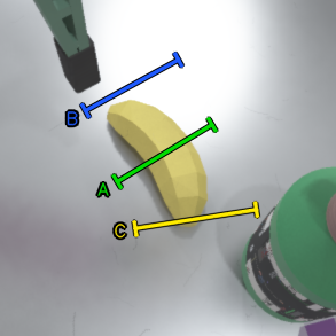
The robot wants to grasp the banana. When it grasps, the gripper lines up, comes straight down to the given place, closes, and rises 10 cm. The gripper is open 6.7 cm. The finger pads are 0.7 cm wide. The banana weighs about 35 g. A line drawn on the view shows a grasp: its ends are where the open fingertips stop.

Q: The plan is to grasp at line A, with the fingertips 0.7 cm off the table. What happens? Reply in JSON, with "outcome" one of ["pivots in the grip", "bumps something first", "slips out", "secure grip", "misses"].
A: {"outcome": "secure grip"}
